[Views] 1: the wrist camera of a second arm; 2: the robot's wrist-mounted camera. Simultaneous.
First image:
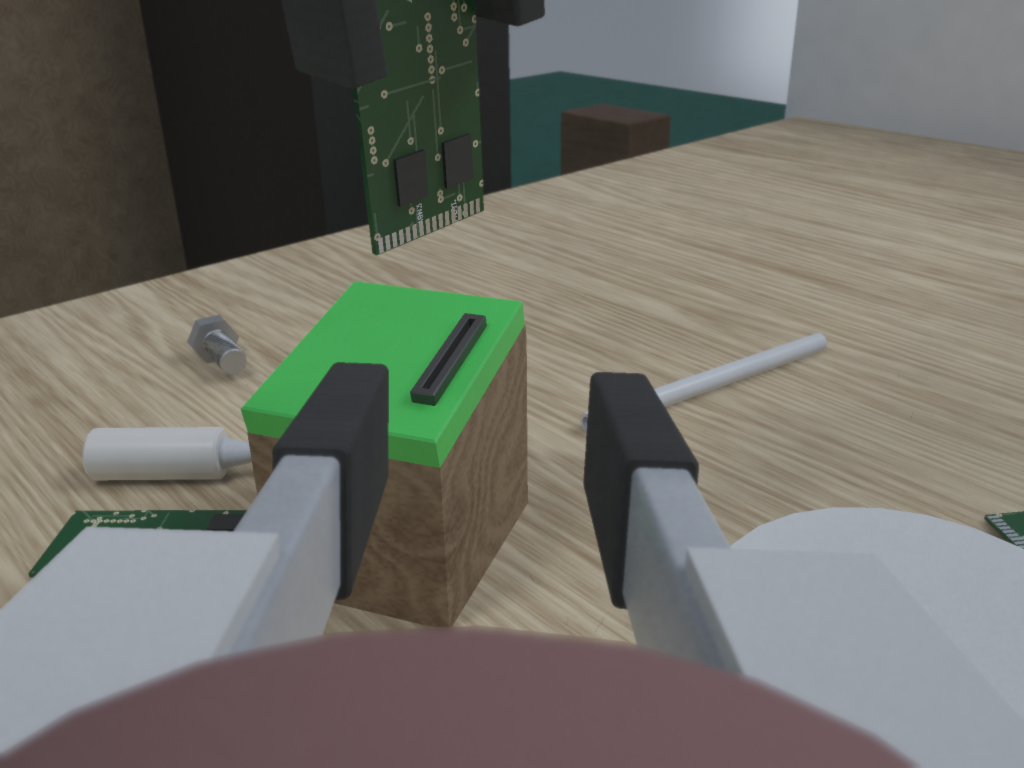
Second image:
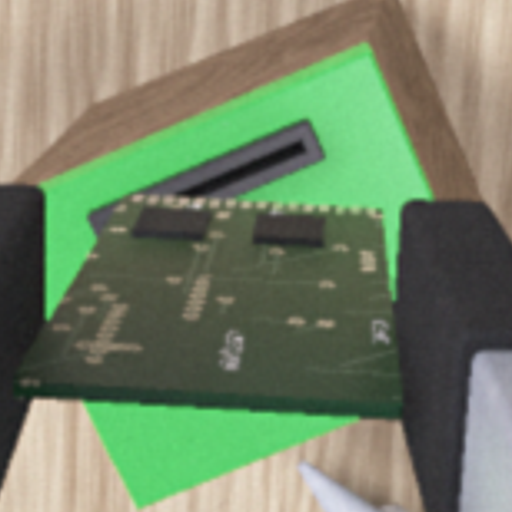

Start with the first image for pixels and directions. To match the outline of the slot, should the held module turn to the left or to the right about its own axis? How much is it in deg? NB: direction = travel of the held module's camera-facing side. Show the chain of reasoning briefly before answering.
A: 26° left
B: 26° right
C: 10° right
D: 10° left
Across its leading end, its midline runs from (374, 255) to (481, 210)
Matched to the slot, that would run from (400, 262) to (457, 204)
So it's rolled about 26° to the left
Final answer: B
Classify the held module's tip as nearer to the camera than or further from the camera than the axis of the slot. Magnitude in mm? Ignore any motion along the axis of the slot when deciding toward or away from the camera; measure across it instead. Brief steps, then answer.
The first image: leading end at (430, 231), slot at (449, 351)
The second image: leading end at (252, 206), slot at (205, 188)
Let g be the gap along the axis, d the offset away from the first image's camera, and s the offset to the right in the first image
s ≈ -0.5 mm
In the first image it looks 28.8 mm out along the axis: 0.82 g + 0.57 d = 28.8
In the second image it looks 1.8 mm out along the axis: 0.24 g + 0.81 d - 0.54 s = 1.8
Solving: g = 42.6 mm, d = -10.7 mm
Final answer: 10.7 mm nearer
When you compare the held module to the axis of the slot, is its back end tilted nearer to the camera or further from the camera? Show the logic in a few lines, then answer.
If it were straight, the held module would be seen about 63° from end-on
It's seen about 65° from end-on
Its back end leans 65 - 63 = 2° further from the camera, so its leading end points nearer to the camera
Final answer: Further
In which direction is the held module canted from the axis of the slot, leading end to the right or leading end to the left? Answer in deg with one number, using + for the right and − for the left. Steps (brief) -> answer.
Leading end at (430, 231)
50 mm back along its center line: (413, 12)
If it were straight, that would be at (399, 16)
The difference has a component of 14.4 px to the right
At about 4.82 px/mm, that's 14.4 / 4.82 = 3.0 mm
Its back end leans asin(3.0 / 50) = 3° that way, so its leading end points to the left
Final answer: -3
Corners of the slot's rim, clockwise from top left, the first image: (468, 317), (475, 318), (428, 388), (421, 387)
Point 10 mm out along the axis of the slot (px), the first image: (445, 320)
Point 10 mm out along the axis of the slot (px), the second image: (203, 204)
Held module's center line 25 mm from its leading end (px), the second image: (240, 259)
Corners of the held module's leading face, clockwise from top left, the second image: (124, 193), (382, 207), (382, 219), (124, 205)
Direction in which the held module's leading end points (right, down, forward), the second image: [0.06, -0.25, 0.97]
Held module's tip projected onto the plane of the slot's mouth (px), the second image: (250, 139)
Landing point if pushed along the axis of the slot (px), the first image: (451, 374)
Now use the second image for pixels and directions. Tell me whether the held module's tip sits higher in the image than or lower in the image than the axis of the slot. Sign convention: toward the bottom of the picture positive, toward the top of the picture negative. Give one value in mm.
-8.0
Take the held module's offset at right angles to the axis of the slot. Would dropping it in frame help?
Yes
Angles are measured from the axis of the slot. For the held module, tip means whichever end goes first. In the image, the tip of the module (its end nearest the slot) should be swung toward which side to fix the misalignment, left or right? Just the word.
left
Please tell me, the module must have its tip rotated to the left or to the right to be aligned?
To the left.
